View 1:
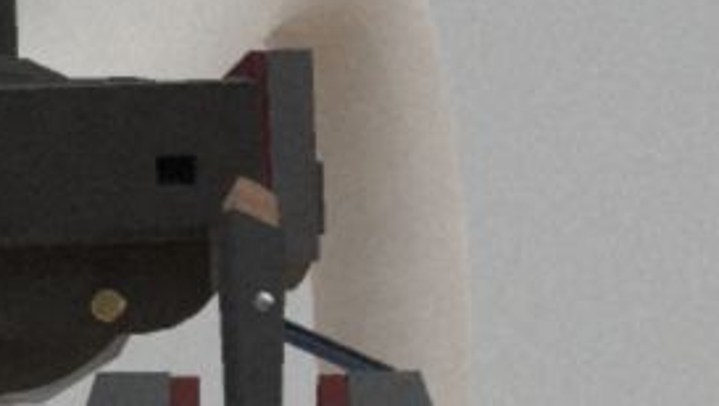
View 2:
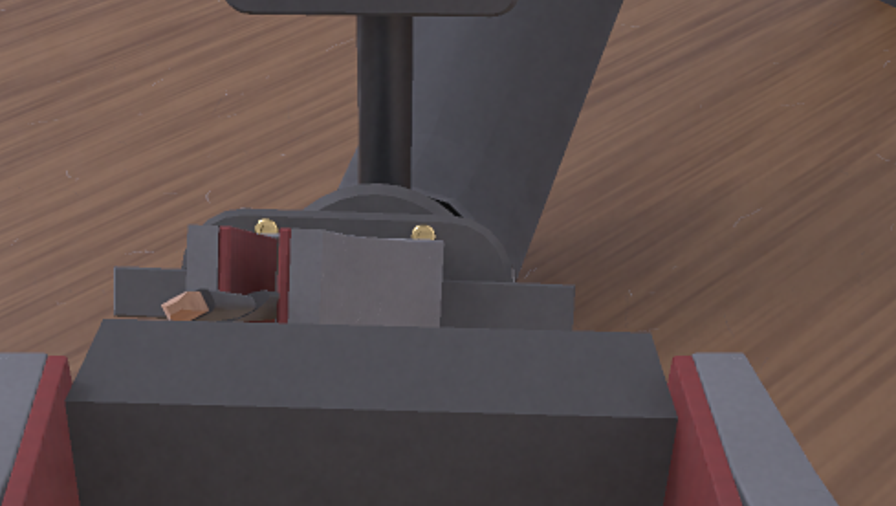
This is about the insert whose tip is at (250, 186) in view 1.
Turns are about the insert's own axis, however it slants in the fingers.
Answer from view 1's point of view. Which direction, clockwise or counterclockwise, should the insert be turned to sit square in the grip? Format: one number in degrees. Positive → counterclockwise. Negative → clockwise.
28.5

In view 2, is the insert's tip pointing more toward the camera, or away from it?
Toward
